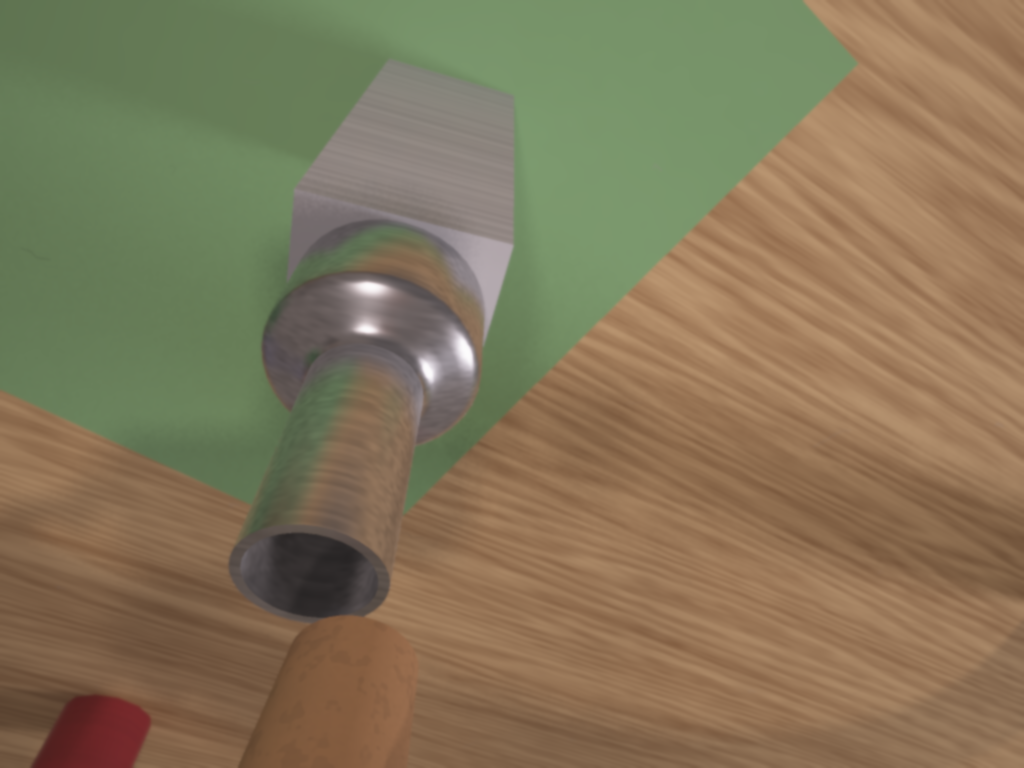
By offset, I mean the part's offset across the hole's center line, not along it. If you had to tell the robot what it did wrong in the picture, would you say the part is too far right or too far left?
I'd say it's too far right.

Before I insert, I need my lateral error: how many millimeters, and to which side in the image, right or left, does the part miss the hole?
8.2 mm, right

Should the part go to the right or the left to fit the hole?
It should go to the left.

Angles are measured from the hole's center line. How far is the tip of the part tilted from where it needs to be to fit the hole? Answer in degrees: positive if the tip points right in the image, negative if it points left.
+3°

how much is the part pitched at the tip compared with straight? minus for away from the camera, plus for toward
-12°
